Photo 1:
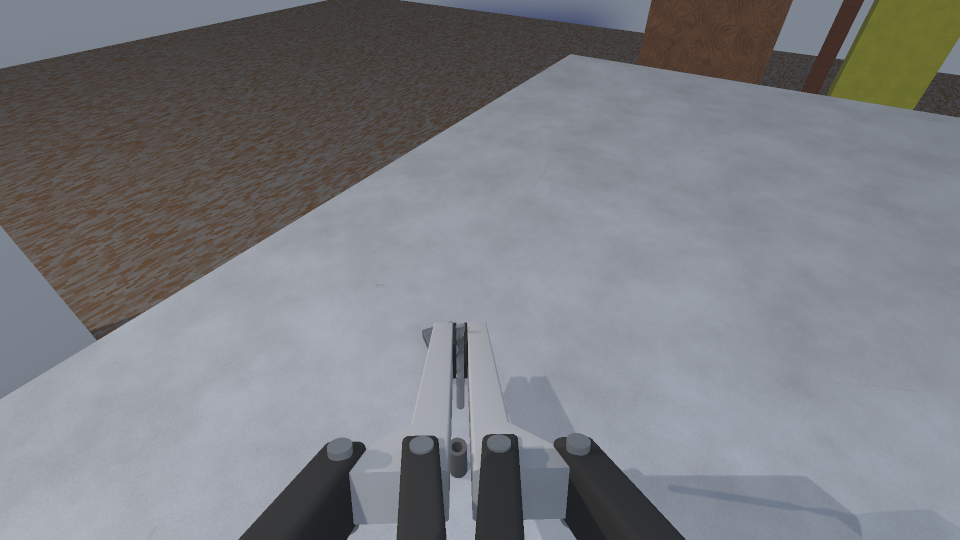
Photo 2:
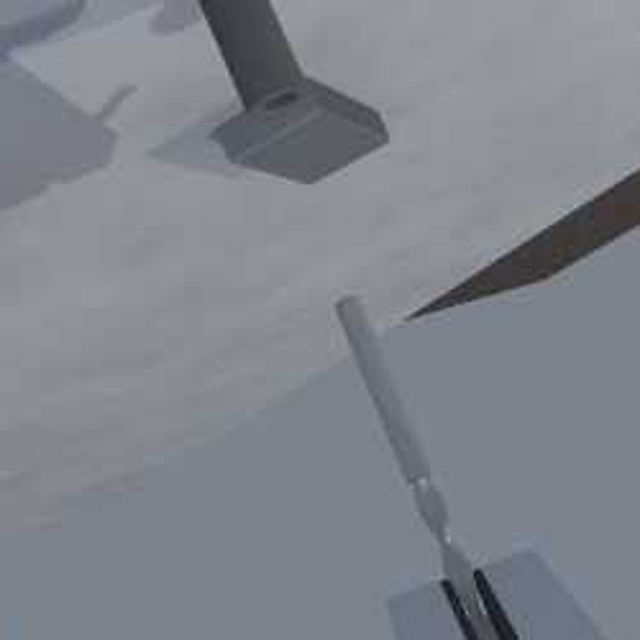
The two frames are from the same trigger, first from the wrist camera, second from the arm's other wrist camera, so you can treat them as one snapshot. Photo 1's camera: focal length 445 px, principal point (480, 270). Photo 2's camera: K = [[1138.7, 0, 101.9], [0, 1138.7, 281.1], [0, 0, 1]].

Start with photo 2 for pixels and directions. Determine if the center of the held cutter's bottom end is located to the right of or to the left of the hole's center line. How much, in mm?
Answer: 2.0 mm left

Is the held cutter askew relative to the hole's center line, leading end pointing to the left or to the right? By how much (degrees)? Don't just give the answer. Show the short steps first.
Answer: Leading end at (345, 300)
30 mm back along its center line: (448, 549)
If it were straight, that would be at (453, 547)
The difference has a component of 4.6 px to the left
At about 9.33 px/mm, that's 4.6 / 9.33 = 0.5 mm
Its tail end leans asin(0.5 / 30) = 1° that way, so its leading end points to the right
Answer: 1° right

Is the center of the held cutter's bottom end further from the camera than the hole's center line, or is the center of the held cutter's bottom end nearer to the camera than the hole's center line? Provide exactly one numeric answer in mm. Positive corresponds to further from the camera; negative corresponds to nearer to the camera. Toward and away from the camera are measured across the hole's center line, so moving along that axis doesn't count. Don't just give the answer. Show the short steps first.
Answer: Photo 2: leading end at (345, 300), hole at (278, 103)
Photo 1: leading end at (460, 406), hole at (457, 446)
Let g be the gap along the axis, d the offset away from photo 2's camera, and s the offset to the right in photo 2
s ≈ -2.0 mm
In photo 2 it looks 24.1 mm out along the axis: 0.94 g + 0.35 d = 24.1
In photo 1 it looks 14.2 mm out along the axis: 0.47 g + 0.88 d = 14.2
Solving: g = 24.5 mm, d = 3.0 mm
Answer: 3.0

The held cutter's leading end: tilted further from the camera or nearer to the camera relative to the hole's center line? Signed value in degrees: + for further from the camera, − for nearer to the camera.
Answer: 4
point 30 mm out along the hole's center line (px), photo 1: (455, 405)
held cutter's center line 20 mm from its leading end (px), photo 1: (460, 377)
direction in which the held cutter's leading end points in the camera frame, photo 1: [-0.03, 0.72, 0.70]
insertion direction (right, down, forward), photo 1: [-0.01, 0.76, 0.65]
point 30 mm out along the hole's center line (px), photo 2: (379, 332)
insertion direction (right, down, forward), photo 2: [-0.34, -0.90, 0.27]
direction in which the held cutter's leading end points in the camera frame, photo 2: [-0.30, -0.90, 0.33]
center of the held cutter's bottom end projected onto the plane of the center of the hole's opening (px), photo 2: (267, 118)
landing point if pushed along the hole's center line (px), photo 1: (461, 439)

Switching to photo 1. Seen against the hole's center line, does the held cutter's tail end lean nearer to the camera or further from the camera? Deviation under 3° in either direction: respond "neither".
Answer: nearer

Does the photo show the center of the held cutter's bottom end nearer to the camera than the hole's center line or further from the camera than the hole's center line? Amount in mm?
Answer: 3.1 mm further

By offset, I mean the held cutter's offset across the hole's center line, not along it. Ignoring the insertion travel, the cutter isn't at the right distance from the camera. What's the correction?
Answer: Bring it closer to the camera.
